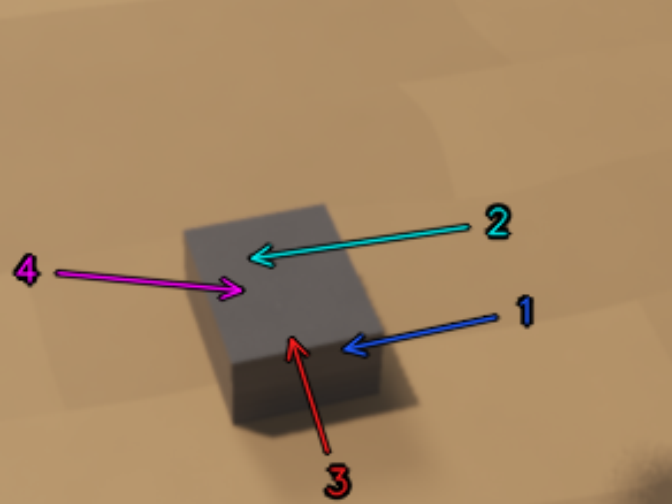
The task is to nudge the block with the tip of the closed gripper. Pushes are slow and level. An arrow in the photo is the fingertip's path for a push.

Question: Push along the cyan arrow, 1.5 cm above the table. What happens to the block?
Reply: It slides, and turns counterclockwise by about 55° (seen from above).
